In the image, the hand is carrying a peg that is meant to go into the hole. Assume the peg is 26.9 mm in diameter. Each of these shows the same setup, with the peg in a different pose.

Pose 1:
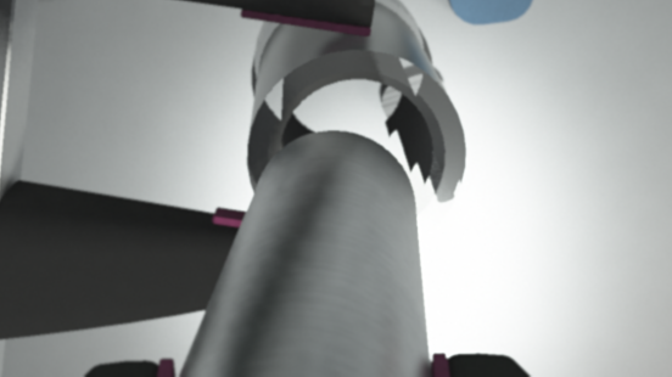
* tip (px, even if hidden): [335, 205]
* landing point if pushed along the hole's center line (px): [333, 183]

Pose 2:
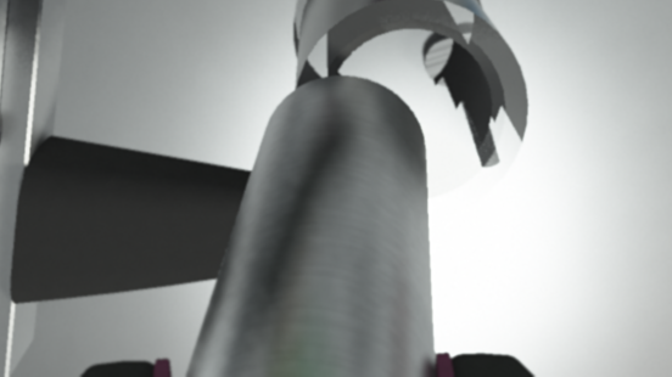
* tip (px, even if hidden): [344, 148]
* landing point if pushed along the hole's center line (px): [344, 145]

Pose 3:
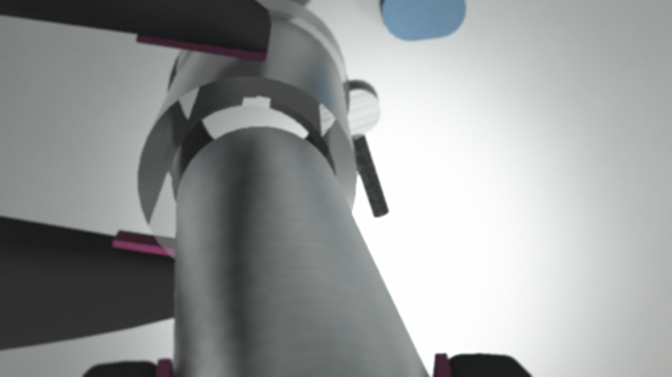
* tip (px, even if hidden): [257, 201]
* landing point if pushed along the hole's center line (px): [260, 178]

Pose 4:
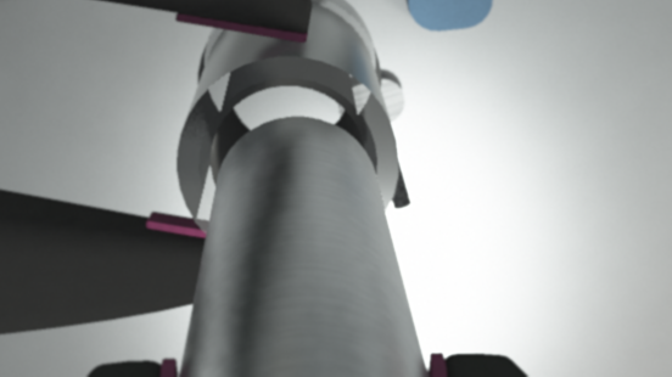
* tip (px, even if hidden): [297, 191]
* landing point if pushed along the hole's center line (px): [297, 172]

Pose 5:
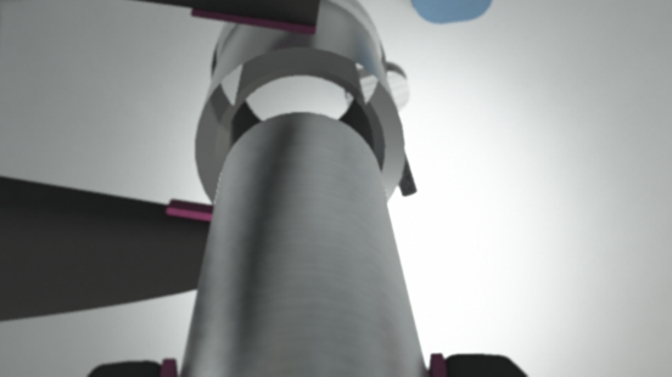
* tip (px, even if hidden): [301, 186]
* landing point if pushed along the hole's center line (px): [300, 150]

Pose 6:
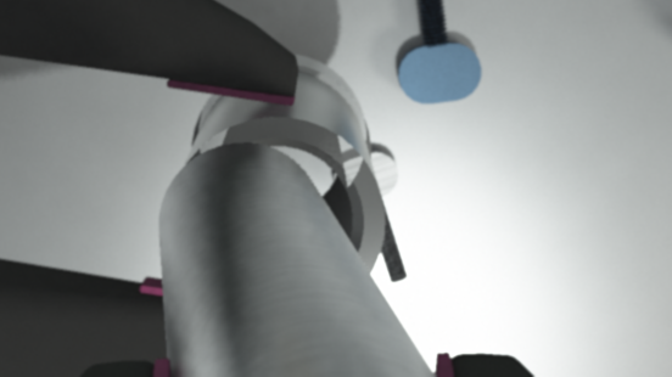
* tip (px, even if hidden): [240, 219]
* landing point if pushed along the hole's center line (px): [244, 198]

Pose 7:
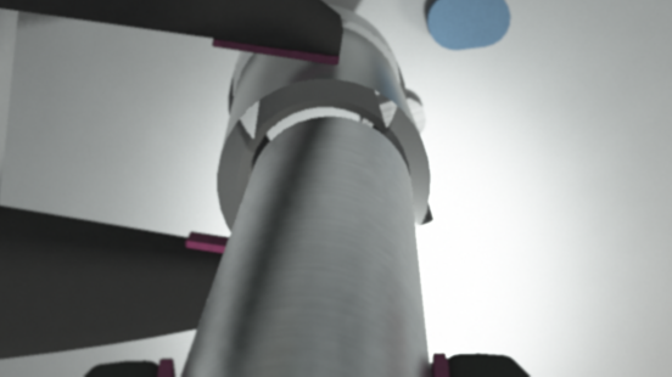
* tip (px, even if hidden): [331, 191]
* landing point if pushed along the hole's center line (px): [328, 163]

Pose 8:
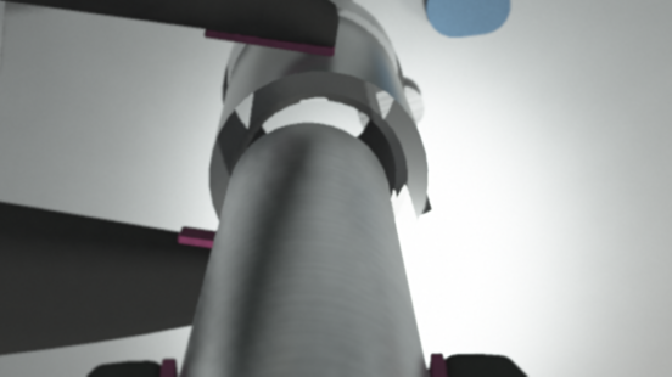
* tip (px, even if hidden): [308, 197]
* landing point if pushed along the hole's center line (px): [308, 177]
